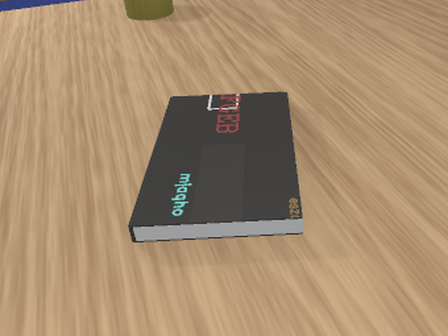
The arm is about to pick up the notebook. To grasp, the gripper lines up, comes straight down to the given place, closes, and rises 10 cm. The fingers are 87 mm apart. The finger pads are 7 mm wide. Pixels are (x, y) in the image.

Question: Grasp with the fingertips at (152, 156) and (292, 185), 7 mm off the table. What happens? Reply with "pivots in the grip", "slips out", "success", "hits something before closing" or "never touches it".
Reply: hits something before closing
